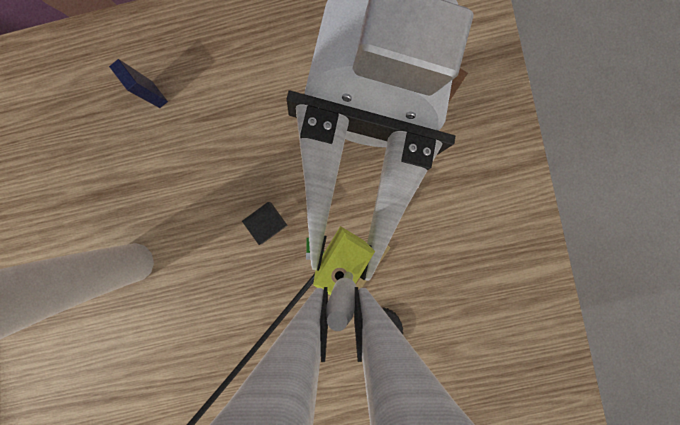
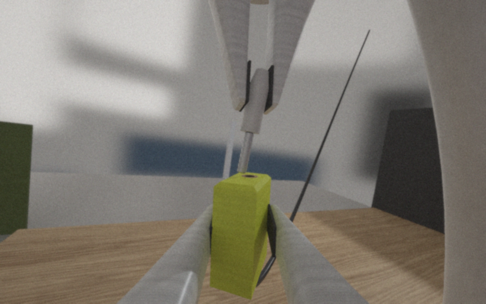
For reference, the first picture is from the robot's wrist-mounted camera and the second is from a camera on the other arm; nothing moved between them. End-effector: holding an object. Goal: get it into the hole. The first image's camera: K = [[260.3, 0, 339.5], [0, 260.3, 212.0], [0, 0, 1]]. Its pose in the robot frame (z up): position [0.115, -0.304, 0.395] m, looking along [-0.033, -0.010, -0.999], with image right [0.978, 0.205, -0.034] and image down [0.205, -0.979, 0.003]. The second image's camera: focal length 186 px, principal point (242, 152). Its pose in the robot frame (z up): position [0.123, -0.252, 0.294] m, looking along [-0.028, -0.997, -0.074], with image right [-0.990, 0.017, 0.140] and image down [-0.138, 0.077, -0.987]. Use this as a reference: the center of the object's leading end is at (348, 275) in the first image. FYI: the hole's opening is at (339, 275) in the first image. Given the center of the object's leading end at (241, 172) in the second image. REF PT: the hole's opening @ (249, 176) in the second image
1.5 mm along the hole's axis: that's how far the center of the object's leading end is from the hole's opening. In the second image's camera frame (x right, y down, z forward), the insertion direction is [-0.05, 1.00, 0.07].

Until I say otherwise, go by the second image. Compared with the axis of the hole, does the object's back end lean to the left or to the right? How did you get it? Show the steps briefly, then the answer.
Leading end at (241, 172)
30 mm back along its center line: (255, 104)
If it were straight, that would be at (244, 102)
The difference has a component of 10.5 px to the right
At about 2.34 px/mm, that's 10.5 / 2.34 = 4.5 mm
Its back end leans asin(4.5 / 30) = 9° that way, so its leading end points to the left
Answer: right

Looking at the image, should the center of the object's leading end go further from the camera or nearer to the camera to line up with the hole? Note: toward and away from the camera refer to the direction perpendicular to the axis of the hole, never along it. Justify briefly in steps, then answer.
The second image: leading end at (241, 172), hole at (249, 176)
The first image: leading end at (348, 275), hole at (339, 275)
Let g be the gap along the axis, d the offset away from the second image's camera, and s the offset to the right in the second image
s ≈ -3.7 mm
In the second image it looks 1.2 mm out along the axis: 0.98 g + 0.19 d = 1.2
In the first image it looks 0.8 mm out along the axis: 0.27 g + 0.87 d - 0.4 s = 0.8
Solving: g = 1.5 mm, d = -1.2 mm
Answer: further

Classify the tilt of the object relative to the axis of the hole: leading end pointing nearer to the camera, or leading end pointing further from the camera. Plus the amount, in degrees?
nearer, 3°

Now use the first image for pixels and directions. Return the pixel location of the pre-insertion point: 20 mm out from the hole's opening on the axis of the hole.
(342, 290)

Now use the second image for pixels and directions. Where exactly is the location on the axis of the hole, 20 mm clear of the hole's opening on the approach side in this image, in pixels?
(252, 130)

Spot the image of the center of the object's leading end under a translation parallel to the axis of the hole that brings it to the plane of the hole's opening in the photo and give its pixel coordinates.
(241, 176)

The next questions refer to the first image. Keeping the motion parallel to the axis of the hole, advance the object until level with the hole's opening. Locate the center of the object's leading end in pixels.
(348, 274)

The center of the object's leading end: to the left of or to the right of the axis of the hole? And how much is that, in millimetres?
right, 3.9 mm

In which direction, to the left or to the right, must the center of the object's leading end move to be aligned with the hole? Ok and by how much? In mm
left, 3.9 mm
